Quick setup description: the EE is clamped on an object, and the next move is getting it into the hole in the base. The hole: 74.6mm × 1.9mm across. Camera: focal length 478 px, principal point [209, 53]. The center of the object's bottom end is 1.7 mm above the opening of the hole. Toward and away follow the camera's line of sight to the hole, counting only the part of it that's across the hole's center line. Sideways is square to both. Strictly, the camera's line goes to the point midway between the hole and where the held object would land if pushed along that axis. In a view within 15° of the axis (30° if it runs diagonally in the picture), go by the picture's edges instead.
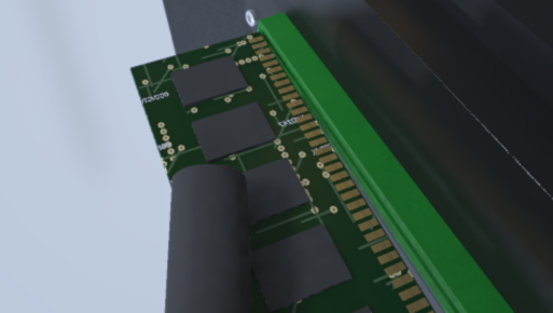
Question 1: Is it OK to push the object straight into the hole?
Not yet. Tilt the object's tail end 2° toward the bottom of the picture, pivoting on its leading end. Then slide it straight in.
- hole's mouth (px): [346, 157]
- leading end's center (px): [339, 160]
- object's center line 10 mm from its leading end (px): [294, 177]
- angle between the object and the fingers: 69°
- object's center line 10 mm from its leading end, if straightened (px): [295, 179]
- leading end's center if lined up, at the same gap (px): [339, 160]
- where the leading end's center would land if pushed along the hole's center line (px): [346, 157]
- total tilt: 2°
